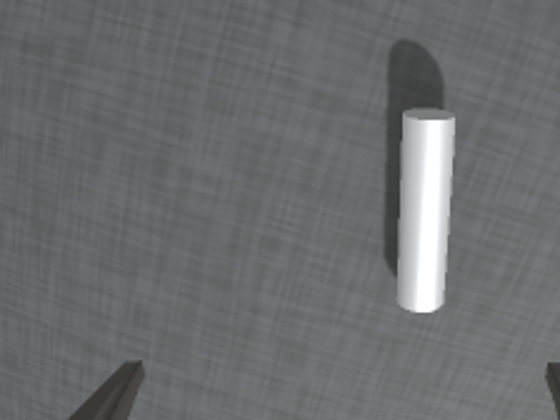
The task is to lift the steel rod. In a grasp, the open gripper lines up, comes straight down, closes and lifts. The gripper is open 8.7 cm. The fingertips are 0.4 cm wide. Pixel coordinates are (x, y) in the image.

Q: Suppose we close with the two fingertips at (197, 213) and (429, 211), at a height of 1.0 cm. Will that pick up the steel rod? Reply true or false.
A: false
